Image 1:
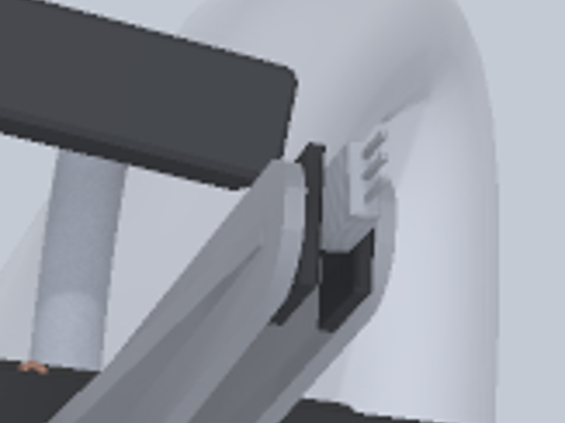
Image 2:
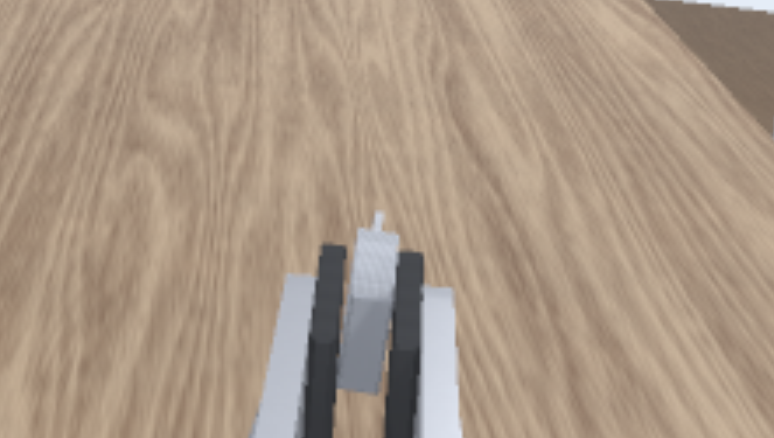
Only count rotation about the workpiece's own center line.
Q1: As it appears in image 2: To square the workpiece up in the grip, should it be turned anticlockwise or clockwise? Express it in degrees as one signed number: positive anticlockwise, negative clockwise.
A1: 4.6
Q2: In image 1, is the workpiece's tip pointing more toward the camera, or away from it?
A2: toward
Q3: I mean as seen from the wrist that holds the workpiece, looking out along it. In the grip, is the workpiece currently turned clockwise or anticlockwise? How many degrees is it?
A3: 4.6 deg clockwise
